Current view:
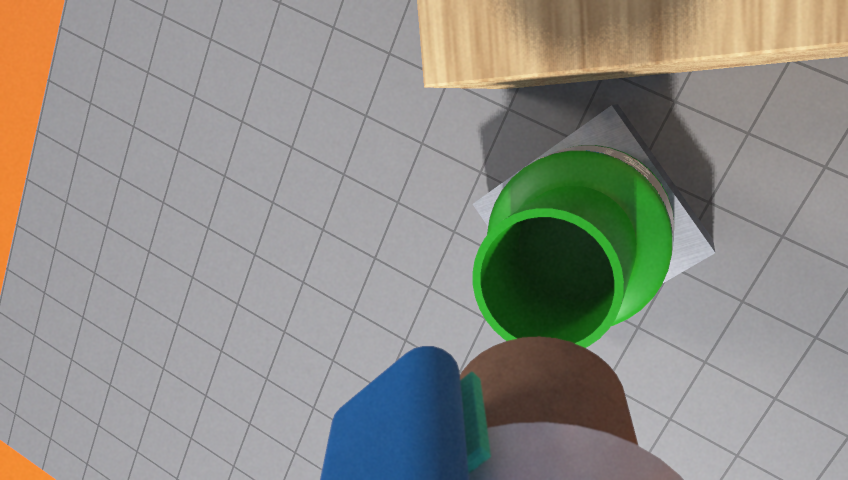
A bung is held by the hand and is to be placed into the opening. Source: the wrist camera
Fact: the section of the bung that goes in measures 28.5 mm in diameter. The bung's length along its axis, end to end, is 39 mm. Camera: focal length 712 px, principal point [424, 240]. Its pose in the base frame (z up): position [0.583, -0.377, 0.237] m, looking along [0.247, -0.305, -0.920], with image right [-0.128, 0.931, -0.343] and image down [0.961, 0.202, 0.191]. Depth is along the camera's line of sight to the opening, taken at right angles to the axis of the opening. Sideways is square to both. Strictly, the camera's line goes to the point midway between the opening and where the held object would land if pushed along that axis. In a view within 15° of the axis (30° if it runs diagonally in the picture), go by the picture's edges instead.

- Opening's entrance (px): [545, 283]
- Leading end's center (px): [537, 407]
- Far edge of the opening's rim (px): [513, 336]
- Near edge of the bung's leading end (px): [582, 346]
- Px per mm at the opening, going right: 4.7
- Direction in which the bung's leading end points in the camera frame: [0.12, -0.46, 0.88]
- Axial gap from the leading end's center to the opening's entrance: 44 mm
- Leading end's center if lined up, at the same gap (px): [493, 351]
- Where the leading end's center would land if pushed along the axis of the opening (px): [578, 324]
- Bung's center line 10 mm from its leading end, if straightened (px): [524, 436]
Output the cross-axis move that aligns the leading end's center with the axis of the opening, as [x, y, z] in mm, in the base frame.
[-7.4, -8.4, 0.0]
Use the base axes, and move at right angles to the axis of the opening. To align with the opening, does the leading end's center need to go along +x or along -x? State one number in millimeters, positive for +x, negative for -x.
-7
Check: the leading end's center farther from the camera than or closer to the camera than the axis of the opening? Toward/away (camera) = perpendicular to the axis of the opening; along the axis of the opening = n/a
Farther
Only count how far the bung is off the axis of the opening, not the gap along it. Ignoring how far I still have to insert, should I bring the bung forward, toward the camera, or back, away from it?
I should bring it forward.
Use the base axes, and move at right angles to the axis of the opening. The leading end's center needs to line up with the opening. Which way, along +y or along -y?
-y
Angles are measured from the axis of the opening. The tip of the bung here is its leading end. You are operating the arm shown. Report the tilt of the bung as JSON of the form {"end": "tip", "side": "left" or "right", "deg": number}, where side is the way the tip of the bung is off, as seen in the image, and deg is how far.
{"end": "tip", "side": "left", "deg": 18}
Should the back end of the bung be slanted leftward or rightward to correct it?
It should be slanted leftward.
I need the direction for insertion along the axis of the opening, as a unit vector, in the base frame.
[0.00, 0.00, -1.00]
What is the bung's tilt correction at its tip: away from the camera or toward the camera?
The tip needs 9° away from the camera.
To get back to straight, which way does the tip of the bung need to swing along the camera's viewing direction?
Away from the camera
